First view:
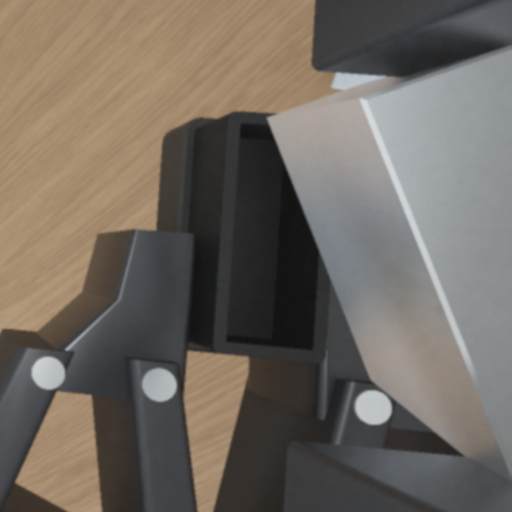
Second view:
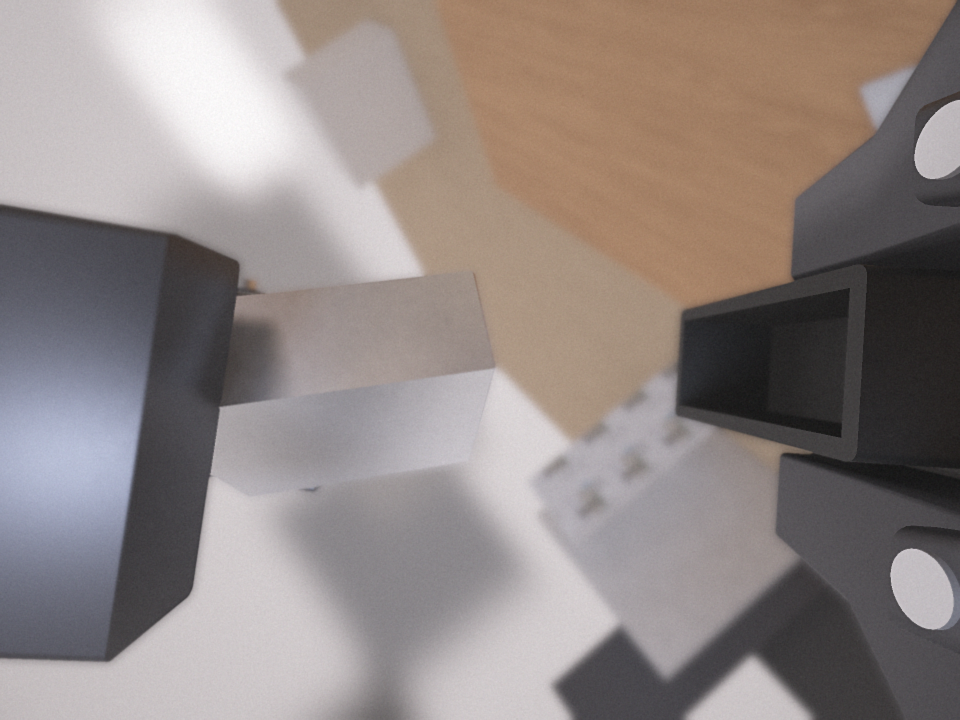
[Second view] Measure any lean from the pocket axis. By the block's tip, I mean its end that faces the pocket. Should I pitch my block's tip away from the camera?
No.
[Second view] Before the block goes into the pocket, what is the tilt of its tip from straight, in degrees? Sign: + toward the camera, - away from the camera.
-8°
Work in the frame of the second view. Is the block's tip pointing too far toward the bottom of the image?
No
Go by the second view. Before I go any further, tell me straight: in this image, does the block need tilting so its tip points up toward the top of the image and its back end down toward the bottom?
No
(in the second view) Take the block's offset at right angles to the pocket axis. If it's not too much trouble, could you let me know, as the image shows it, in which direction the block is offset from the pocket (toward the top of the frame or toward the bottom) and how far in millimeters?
Toward the bottom of the frame, 4.1 mm
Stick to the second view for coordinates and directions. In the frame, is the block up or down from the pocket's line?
It's down from the line in the frame.
